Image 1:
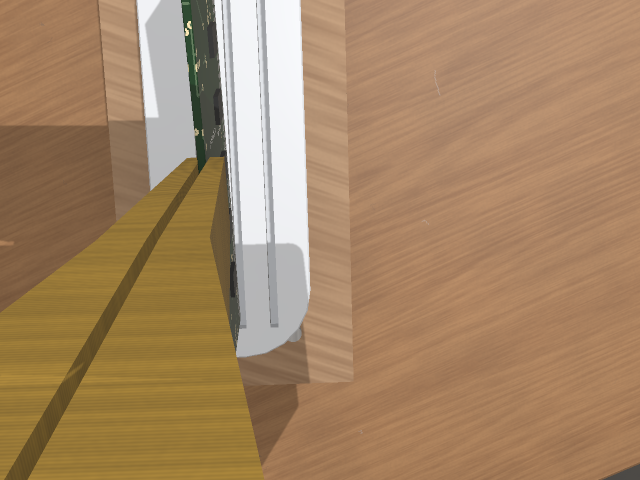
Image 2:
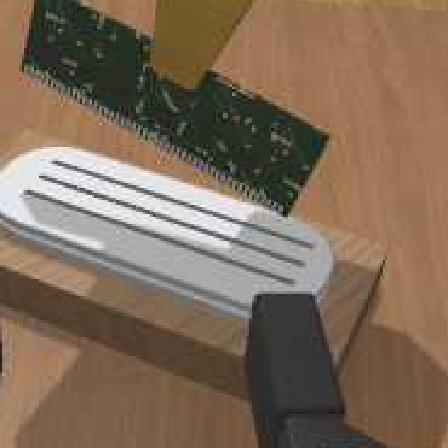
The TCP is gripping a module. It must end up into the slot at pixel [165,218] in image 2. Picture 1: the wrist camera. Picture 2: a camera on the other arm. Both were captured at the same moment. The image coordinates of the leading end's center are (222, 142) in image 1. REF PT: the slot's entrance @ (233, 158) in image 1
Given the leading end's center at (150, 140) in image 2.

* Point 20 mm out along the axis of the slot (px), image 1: (226, 164)
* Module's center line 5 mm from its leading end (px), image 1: (220, 149)
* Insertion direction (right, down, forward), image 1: [-0.03, -0.18, 0.98]
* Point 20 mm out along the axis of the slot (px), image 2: (166, 171)
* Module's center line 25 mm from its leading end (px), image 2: (171, 82)
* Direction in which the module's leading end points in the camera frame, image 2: [-0.21, 0.63, 0.75]
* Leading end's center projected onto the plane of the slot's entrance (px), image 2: (149, 212)
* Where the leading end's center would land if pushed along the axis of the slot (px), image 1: (233, 136)

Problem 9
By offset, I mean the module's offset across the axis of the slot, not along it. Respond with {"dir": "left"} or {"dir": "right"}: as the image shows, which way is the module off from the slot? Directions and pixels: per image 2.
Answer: {"dir": "left"}

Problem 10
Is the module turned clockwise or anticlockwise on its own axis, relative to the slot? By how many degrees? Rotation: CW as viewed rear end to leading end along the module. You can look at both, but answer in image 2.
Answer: 0°

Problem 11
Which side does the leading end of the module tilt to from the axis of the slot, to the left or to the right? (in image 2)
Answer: Left

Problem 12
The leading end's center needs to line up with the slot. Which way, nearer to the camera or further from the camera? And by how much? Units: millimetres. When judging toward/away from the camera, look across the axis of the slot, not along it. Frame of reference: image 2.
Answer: Nearer, 2.8 mm

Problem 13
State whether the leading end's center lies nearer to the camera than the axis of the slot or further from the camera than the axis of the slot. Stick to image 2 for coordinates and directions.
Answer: Further

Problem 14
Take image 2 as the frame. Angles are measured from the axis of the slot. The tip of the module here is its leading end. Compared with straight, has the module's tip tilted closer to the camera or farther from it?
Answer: Farther from the camera.

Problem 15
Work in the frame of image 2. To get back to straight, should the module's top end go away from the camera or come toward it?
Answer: Away
